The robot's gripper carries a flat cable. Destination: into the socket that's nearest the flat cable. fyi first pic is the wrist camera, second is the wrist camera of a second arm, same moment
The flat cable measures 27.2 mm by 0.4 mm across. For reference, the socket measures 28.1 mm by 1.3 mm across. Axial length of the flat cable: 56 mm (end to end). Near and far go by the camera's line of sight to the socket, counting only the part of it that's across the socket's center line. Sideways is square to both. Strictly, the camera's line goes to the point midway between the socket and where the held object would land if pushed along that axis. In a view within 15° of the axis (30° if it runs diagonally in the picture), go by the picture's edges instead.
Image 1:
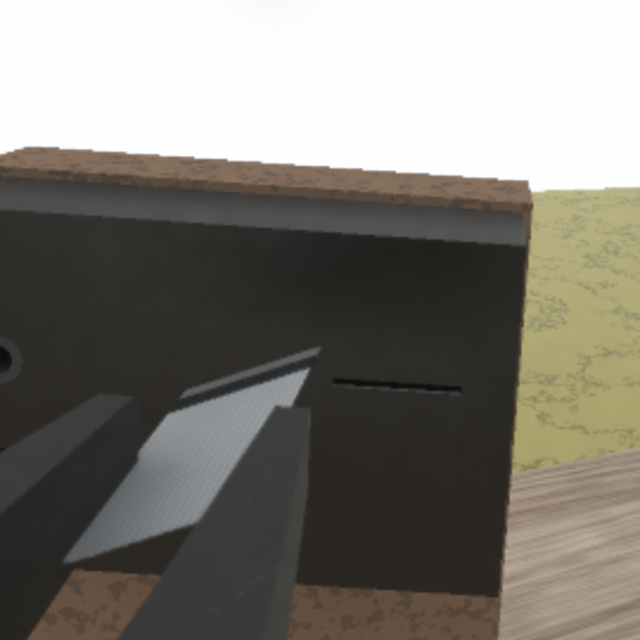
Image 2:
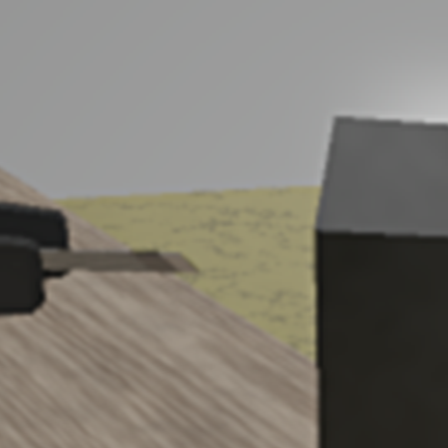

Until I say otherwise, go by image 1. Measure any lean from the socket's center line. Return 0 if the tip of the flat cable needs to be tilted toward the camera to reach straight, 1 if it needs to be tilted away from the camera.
1
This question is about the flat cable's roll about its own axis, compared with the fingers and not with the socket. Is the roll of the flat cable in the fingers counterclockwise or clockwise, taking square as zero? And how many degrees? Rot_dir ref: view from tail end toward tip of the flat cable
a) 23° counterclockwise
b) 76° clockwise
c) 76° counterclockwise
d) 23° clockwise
a
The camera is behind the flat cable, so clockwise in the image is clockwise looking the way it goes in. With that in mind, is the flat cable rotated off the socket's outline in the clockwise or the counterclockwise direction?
It's rotated off in the counterclockwise direction.
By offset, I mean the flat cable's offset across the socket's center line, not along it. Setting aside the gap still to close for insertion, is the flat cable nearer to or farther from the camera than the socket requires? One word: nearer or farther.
nearer
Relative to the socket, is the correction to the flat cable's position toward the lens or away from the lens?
Away from the lens
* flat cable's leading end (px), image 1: (253,369)
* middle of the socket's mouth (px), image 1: (396,386)
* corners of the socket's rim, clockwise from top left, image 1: (332,379), (460,387), (460,393), (332,384)
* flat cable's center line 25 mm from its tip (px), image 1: (213,430)
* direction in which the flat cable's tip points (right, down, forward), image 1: [0.01, -0.22, 0.98]
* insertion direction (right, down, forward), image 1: [0.00, -0.19, 0.98]
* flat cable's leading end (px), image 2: (191,263)
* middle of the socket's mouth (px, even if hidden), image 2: (321,362)
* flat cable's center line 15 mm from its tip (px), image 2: (117,261)
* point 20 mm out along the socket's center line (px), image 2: (221,359)
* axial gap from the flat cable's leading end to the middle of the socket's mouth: 2.8 cm
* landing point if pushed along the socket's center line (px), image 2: (324,269)
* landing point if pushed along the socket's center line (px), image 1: (285,321)
